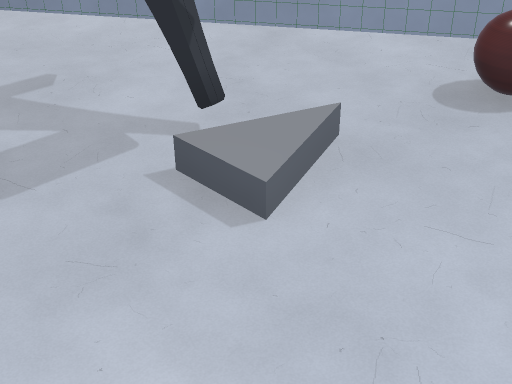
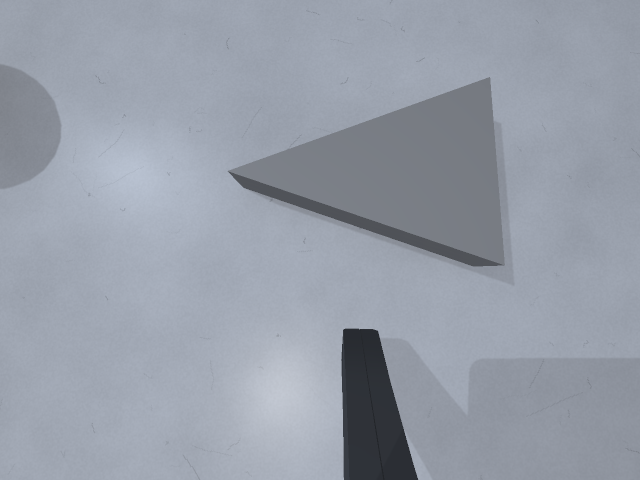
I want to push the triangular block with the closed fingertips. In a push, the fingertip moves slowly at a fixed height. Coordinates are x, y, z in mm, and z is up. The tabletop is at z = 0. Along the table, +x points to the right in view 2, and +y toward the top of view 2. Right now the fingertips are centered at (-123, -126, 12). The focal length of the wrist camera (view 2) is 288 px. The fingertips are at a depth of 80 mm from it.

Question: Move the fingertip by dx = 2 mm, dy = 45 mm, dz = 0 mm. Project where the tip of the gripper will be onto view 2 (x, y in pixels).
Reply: (364, 183)

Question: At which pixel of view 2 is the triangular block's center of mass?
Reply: (398, 178)

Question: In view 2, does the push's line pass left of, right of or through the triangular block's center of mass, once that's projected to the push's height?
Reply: Left of it

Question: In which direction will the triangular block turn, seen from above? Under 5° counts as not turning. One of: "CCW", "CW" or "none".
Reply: CW
